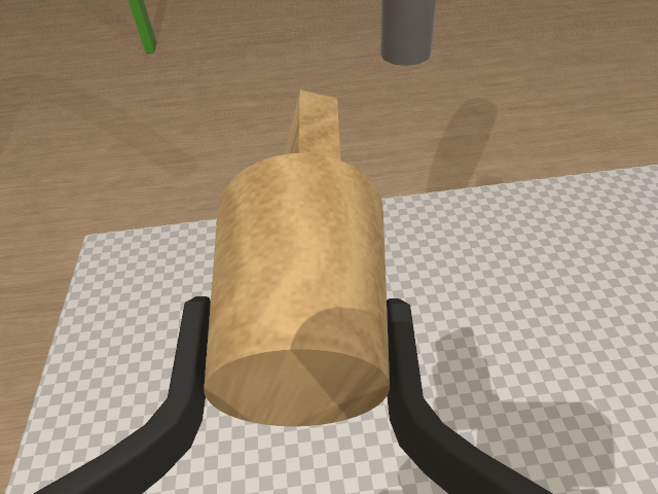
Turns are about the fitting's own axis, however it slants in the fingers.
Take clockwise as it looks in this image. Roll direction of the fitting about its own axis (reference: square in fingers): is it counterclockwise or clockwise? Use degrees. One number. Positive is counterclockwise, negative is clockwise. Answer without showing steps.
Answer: -12
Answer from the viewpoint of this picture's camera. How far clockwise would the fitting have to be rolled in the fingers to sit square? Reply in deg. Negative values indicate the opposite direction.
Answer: -12
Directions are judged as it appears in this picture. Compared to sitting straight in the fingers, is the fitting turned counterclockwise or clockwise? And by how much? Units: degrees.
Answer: Clockwise, 12°
